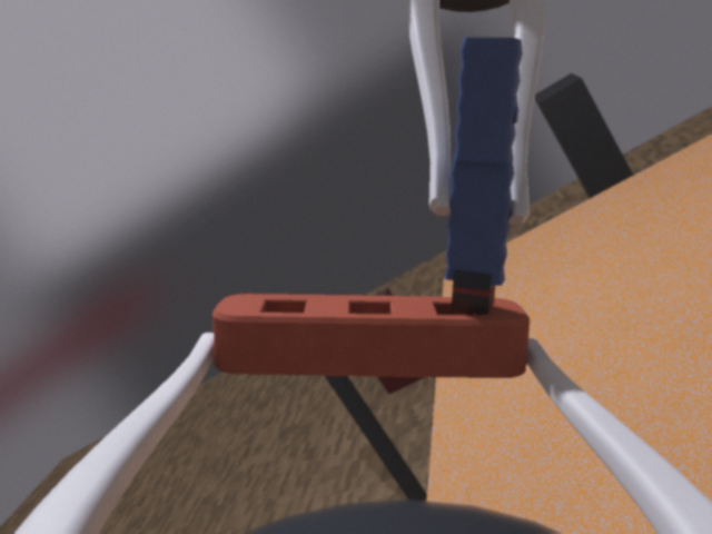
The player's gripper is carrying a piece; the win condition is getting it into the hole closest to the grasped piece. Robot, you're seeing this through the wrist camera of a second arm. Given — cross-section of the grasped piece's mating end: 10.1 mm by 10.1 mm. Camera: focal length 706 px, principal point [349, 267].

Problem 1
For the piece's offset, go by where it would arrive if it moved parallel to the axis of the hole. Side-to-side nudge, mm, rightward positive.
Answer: -4 mm
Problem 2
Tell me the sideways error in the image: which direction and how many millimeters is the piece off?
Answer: Right, 4 mm
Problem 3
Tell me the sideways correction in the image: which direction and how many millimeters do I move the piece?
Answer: Left, 4 mm
